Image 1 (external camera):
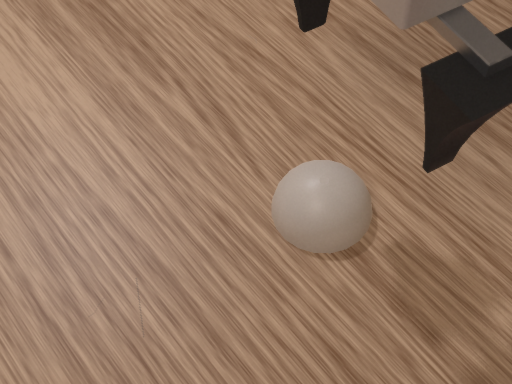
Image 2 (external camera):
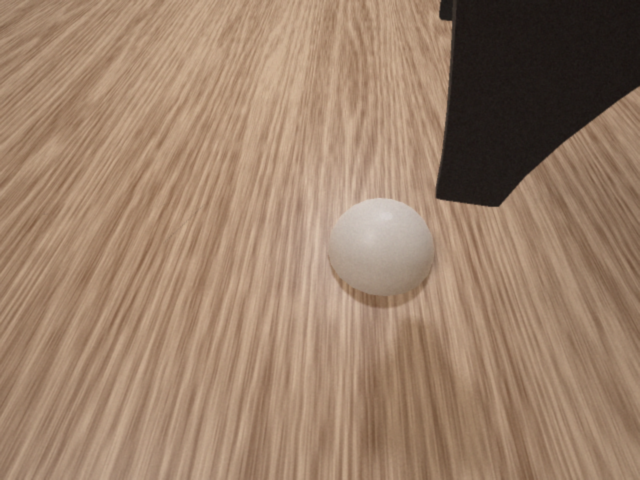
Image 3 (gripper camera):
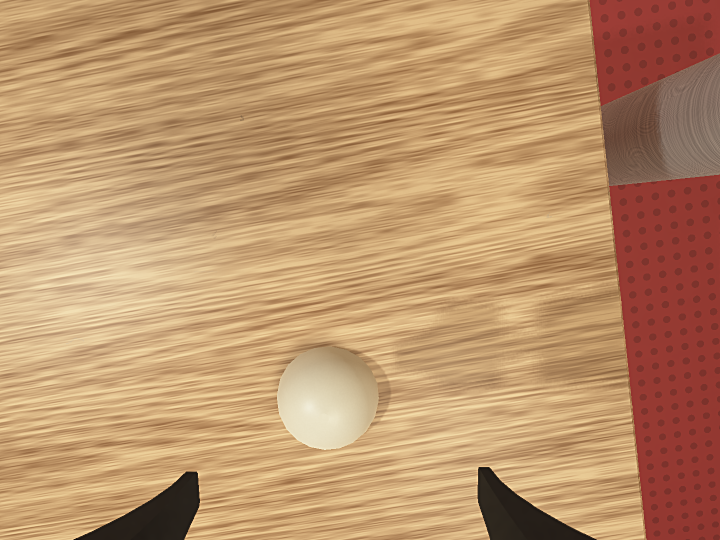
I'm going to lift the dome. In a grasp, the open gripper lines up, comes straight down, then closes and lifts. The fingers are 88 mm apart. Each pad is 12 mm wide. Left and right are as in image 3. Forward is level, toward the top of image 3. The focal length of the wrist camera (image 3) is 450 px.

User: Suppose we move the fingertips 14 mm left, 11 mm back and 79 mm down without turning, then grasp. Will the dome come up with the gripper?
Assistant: No
